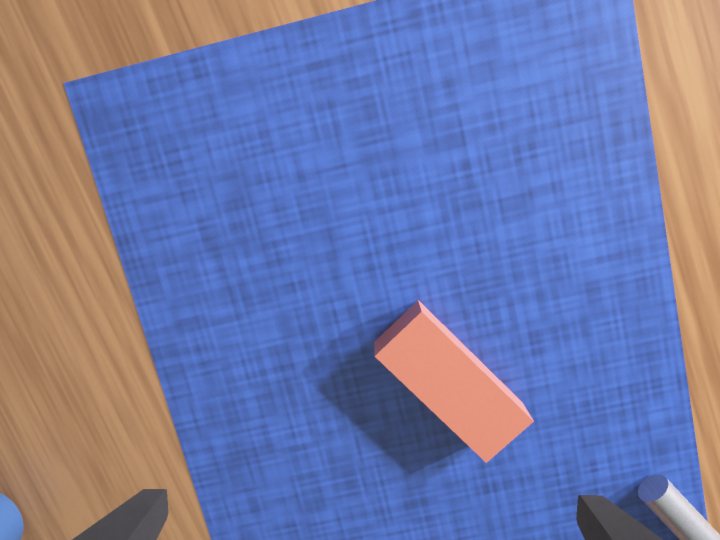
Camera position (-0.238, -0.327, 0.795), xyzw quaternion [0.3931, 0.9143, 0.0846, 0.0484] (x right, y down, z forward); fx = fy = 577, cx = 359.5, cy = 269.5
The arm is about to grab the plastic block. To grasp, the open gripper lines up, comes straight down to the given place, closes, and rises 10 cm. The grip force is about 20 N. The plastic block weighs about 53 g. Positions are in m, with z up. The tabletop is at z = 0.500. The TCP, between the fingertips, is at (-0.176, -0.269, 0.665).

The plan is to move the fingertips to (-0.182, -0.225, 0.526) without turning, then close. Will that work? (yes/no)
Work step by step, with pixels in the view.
Open fingertips: (341, 383) and (549, 386)
Their height above the table: 0.026 m
Way in: clear.
Between the pads: nothing. They close 0.003 m short of it.
Answer: no
